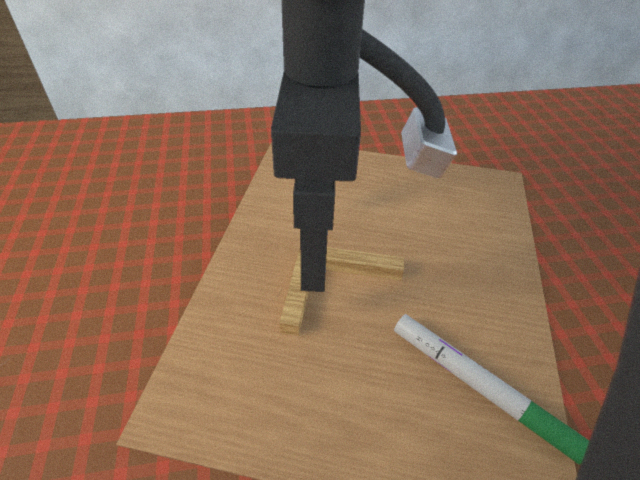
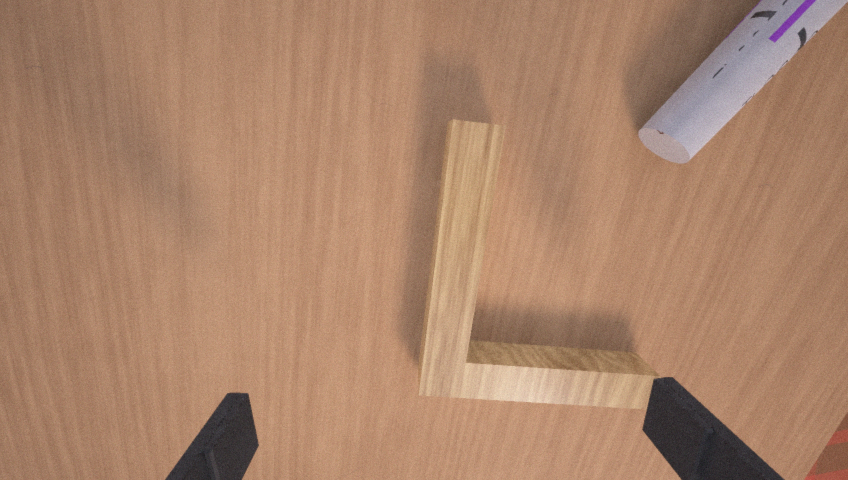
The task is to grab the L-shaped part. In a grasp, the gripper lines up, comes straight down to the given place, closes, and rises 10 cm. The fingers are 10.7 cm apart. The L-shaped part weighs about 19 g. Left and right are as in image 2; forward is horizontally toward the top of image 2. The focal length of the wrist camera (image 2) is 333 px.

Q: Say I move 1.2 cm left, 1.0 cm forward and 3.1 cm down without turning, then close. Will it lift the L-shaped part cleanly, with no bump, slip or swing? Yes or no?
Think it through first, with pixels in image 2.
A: Open fingertips: (256, 323) and (561, 314)
Their height above the table: 0.4 cm
Way in: clear.
The fingers overlap it by 0.9 cm from their tips.
Width at the pads: 1.4 cm
Once gripped, the pads press on it head-on.
Weight: about 19 g
Center of mass: (499, 317), 1.8 cm horizontally from the middle of where it's gripped
The pads can hold that.
Answer: Yes

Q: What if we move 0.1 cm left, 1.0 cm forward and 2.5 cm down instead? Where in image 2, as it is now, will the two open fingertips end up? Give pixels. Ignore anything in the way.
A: (280, 332) and (598, 323)

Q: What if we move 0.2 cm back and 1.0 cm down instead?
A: (271, 397) and (622, 385)

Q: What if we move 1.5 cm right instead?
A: (309, 416) and (697, 401)

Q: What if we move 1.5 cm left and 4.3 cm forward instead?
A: (159, 270) and (620, 258)

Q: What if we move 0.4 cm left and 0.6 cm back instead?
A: (242, 437) and (627, 422)

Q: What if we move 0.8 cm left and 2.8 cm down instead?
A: (268, 354) and (572, 344)

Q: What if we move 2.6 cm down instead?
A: (289, 356) and (595, 346)

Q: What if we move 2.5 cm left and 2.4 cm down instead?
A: (211, 363) and (529, 353)
